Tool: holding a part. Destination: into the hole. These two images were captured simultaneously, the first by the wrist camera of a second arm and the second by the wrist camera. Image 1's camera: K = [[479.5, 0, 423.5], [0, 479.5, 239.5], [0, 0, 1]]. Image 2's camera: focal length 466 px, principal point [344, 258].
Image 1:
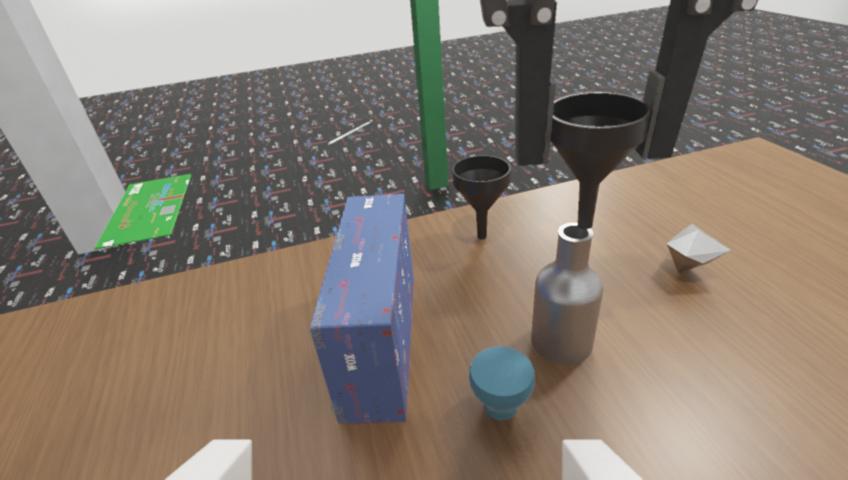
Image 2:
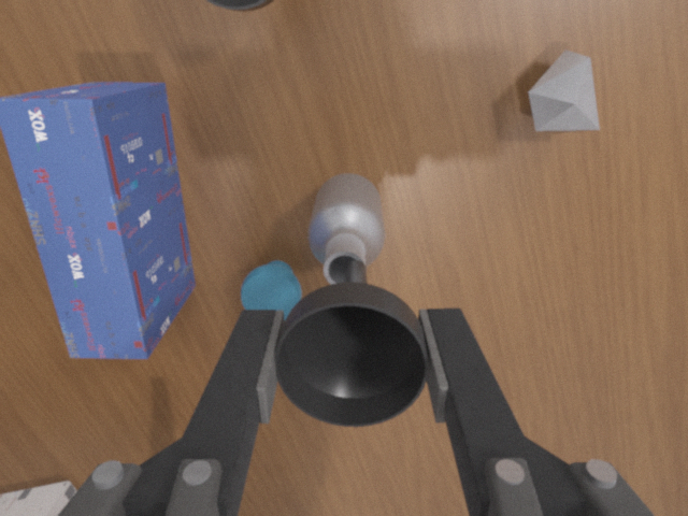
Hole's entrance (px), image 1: [575, 232]
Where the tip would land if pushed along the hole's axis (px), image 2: [356, 266]
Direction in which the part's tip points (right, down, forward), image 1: [0.10, 0.81, 0.57]
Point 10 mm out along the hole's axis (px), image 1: [578, 213]
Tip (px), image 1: [584, 225]

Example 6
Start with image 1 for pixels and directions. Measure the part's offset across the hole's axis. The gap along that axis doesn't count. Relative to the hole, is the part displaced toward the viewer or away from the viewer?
Away from the viewer

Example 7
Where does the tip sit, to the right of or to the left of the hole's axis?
Right
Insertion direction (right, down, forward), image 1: [0.08, 0.81, 0.58]
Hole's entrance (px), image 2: [344, 270]

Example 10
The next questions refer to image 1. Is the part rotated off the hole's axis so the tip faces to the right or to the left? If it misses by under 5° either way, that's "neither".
neither
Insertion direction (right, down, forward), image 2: [0.03, -0.43, 0.90]
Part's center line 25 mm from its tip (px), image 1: [590, 176]
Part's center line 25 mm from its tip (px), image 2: [354, 305]
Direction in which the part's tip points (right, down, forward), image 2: [0.05, -0.43, 0.90]
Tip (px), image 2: [356, 268]
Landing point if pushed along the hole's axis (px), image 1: [584, 229]
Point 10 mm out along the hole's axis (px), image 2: [343, 283]

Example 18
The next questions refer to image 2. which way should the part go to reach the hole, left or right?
left

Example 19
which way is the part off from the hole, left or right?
right
